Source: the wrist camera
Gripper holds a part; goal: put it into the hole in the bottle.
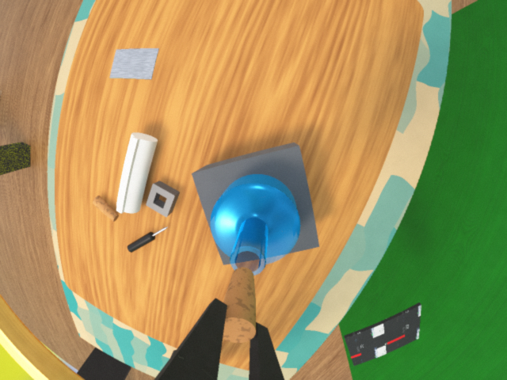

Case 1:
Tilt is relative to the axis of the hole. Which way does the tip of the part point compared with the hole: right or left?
Left

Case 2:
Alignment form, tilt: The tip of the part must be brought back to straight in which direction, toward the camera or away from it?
The tip must be brought back 5° toward the camera.

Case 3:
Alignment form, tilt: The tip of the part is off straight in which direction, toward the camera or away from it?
The tip is off straight by 5° away from the camera.

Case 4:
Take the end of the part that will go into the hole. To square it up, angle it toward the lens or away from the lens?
Toward the lens

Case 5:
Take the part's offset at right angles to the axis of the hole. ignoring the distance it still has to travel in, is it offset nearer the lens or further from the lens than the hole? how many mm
further from the lens, 4 mm

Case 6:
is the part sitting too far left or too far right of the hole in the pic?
too far left
